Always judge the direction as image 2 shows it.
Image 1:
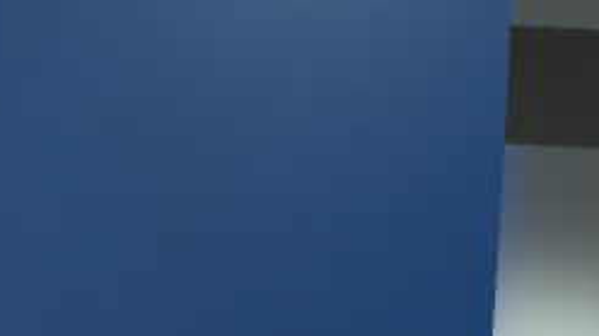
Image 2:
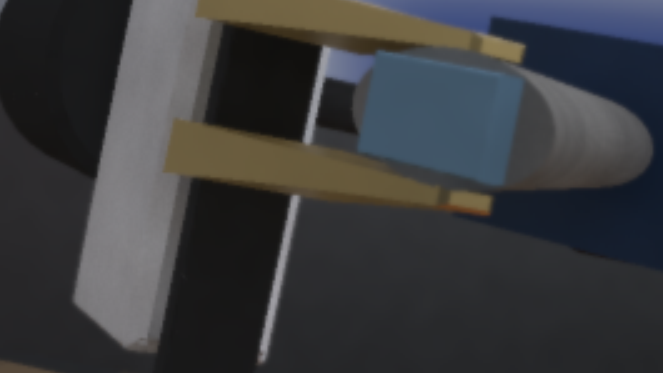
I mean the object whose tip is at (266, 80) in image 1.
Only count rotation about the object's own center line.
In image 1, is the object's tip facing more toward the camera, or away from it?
Away
